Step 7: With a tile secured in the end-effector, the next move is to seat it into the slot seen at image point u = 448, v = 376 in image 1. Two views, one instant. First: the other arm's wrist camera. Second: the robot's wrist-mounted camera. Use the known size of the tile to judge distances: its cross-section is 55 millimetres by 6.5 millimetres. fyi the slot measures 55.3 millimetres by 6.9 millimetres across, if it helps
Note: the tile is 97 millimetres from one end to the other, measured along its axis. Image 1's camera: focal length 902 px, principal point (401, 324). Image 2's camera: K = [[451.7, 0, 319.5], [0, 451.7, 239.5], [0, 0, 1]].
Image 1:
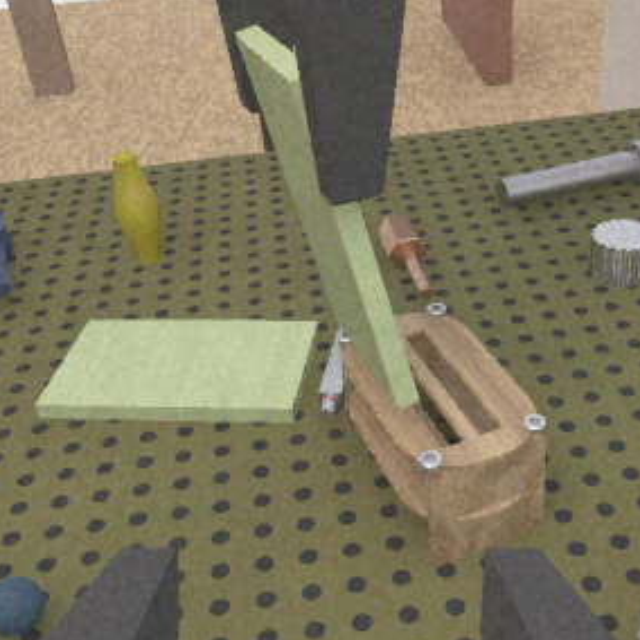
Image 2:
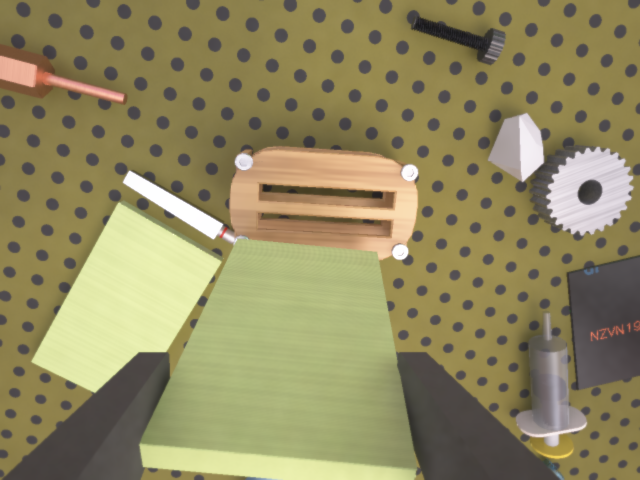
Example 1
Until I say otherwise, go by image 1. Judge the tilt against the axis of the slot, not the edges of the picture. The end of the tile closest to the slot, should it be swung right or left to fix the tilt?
It should be swung left.
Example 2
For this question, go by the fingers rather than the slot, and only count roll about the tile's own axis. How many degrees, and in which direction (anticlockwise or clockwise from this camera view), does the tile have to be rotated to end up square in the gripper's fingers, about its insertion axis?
2°, anticlockwise
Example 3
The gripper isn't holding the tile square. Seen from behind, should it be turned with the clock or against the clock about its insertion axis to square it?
It should be turned against the clock.
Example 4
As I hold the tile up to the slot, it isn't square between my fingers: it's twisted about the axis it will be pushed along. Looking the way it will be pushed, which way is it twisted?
Clockwise
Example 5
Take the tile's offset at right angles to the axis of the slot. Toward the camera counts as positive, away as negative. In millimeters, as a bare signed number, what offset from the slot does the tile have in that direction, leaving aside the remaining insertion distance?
1
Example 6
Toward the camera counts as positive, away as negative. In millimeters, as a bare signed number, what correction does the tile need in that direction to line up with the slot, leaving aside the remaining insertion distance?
-1
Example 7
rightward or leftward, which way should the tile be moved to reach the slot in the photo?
rightward
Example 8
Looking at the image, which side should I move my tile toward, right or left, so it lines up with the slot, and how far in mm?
Right, 22 mm
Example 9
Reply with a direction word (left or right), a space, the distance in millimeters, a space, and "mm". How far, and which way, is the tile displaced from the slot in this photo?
left 22 mm
